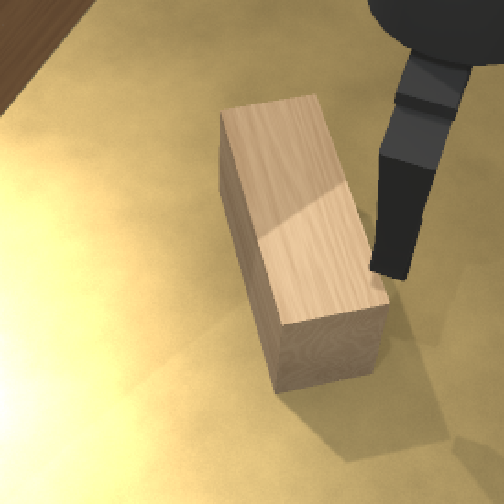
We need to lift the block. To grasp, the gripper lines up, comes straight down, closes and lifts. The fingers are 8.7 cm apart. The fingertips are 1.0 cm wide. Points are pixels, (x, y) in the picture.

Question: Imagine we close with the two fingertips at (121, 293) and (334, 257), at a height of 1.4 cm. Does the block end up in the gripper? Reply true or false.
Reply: false
